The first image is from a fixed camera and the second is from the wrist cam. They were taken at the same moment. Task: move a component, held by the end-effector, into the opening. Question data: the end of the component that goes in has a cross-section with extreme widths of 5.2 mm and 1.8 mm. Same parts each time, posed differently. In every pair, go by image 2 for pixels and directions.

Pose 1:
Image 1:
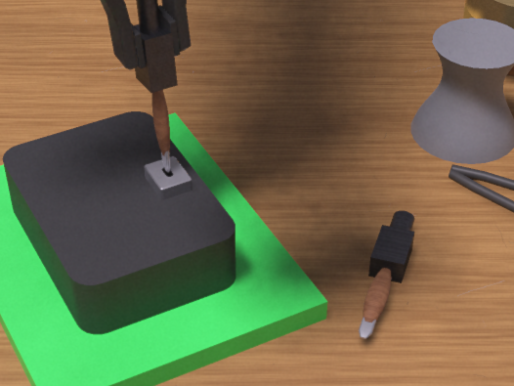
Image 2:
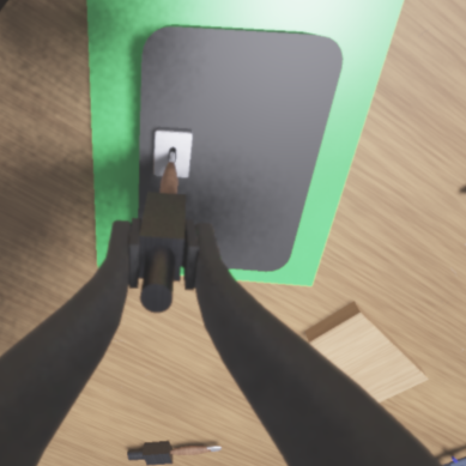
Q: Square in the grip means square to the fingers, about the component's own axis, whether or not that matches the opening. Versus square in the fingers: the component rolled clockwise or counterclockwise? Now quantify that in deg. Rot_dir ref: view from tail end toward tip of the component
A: counterclockwise, 1°
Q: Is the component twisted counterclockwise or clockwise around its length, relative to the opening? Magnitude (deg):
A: 0°
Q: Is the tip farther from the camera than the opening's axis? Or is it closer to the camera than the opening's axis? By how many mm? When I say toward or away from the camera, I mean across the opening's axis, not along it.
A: closer, 0.1 mm
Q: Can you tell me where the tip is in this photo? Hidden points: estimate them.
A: (172, 155)
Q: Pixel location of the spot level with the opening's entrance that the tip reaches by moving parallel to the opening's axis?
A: (172, 155)

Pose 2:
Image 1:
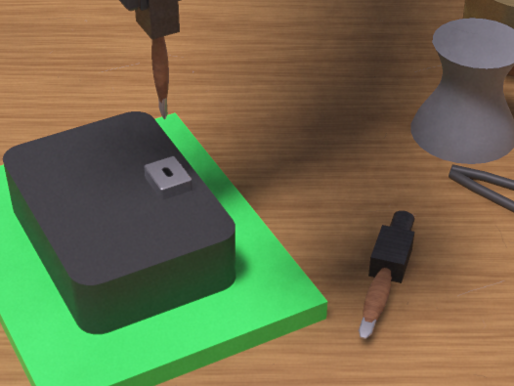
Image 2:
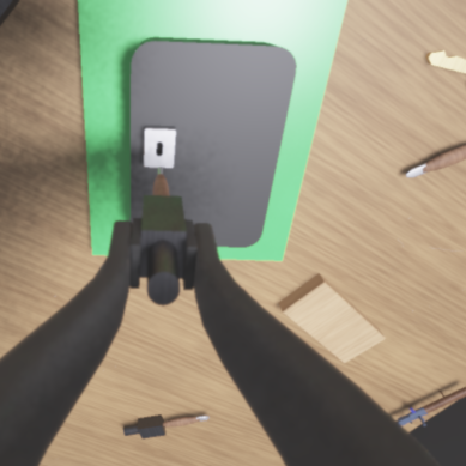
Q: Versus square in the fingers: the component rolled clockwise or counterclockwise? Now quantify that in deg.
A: 0°
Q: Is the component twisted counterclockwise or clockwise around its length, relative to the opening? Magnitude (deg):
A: 0°
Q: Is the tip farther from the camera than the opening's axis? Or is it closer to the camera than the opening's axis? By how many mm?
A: 0.0 mm
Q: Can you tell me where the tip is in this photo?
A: (160, 170)
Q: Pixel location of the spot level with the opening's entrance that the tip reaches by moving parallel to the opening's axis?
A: (159, 149)
